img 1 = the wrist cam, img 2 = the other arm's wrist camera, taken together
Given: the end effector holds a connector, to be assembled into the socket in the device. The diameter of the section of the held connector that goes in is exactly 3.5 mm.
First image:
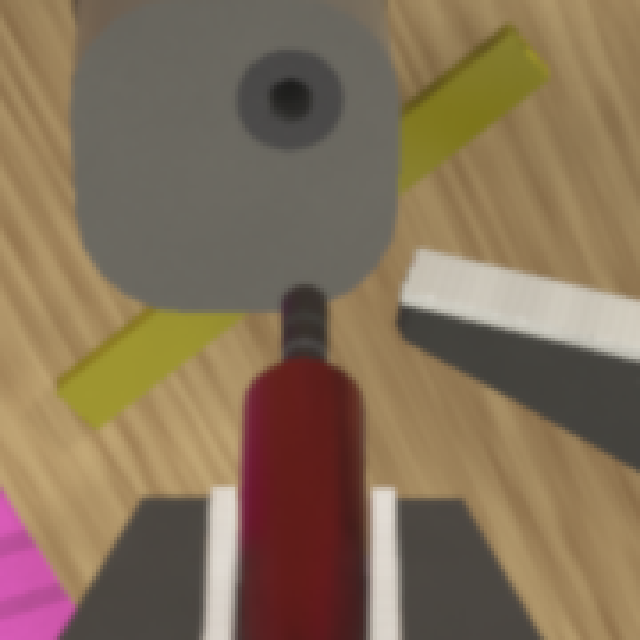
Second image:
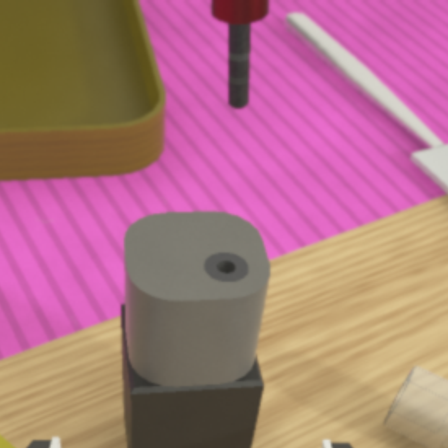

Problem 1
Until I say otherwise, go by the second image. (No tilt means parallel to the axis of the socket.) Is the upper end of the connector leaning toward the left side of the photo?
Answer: Yes
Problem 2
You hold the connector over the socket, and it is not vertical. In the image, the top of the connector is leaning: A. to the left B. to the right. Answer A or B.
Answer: A
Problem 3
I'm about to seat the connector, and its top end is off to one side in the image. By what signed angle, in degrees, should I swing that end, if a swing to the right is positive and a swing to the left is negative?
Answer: 5°
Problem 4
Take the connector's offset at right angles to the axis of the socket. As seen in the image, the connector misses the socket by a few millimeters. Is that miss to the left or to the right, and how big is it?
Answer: To the left, 1.2 mm
